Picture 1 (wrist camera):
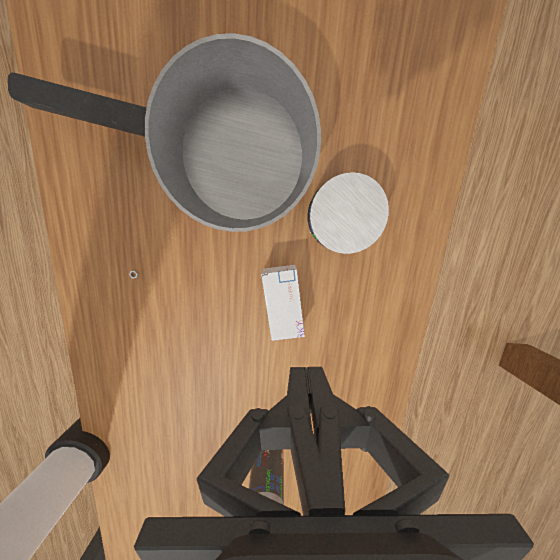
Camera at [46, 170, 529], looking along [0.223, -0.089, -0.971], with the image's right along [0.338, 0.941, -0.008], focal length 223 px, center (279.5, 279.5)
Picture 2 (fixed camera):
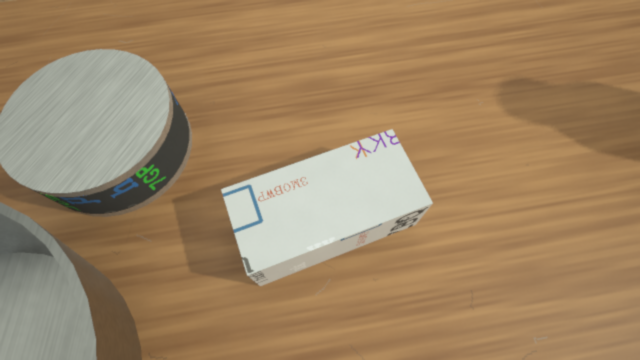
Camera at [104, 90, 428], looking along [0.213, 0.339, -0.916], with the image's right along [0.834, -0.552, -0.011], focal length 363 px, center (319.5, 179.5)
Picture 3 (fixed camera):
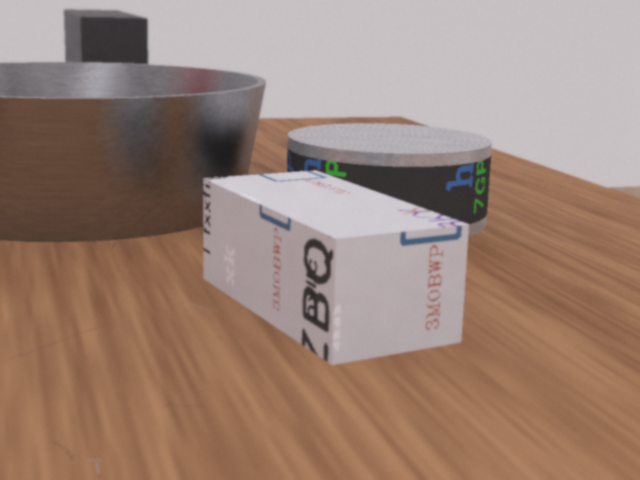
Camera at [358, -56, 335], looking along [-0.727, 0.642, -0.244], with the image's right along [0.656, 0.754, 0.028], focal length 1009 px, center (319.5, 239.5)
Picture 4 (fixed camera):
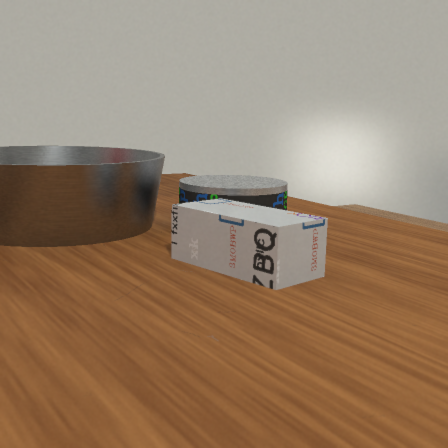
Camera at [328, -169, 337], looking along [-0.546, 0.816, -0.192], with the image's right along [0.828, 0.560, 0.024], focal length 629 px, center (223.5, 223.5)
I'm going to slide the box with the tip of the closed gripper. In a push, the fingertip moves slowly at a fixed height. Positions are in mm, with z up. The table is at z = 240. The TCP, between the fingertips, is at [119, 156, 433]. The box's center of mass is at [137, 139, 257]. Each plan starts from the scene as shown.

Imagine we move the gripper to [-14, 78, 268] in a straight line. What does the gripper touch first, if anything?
The pan

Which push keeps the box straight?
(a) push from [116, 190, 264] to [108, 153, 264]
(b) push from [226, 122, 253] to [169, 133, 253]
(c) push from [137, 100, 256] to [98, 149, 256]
(b)

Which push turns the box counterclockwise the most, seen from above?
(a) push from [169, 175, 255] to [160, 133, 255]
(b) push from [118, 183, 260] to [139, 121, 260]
(b)

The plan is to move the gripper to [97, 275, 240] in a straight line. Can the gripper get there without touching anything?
No

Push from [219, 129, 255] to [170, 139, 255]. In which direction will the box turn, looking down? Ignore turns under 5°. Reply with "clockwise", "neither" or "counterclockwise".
neither

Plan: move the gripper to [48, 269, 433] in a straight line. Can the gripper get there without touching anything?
Yes

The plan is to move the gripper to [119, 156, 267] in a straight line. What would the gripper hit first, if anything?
The box
